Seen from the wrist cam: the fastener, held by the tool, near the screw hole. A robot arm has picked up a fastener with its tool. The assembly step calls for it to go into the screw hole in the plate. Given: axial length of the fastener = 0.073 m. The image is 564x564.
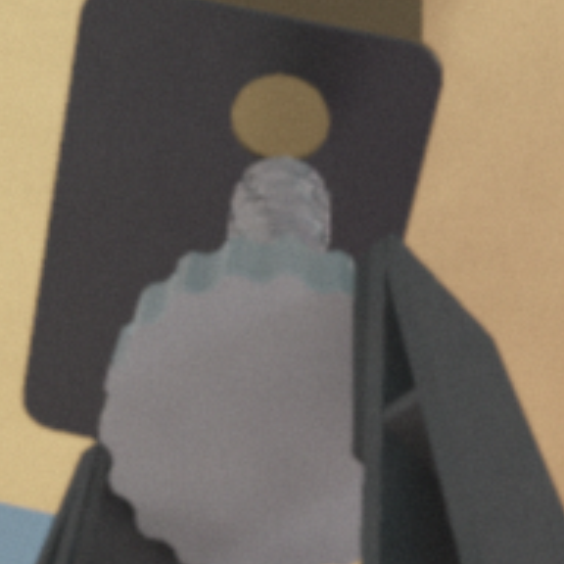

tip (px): x=280, y=200
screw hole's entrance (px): x=279, y=120
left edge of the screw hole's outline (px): x=232, y=111
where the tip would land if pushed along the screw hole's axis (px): x=289, y=147
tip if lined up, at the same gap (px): x=270, y=172
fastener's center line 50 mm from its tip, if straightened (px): x=243, y=423
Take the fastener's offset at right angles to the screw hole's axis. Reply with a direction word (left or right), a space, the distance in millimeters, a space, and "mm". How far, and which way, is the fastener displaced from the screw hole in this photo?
right 1.9 mm
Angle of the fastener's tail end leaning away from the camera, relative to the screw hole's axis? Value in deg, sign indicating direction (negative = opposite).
-10.9
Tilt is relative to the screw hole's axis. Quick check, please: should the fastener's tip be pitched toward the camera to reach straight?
Yes
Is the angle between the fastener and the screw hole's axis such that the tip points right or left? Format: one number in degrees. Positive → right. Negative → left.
-1.5
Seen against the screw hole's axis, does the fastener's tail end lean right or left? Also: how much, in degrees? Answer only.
right, 1.5°
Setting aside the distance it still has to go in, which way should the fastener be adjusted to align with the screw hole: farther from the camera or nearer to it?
Nearer
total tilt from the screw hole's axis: 11.0°
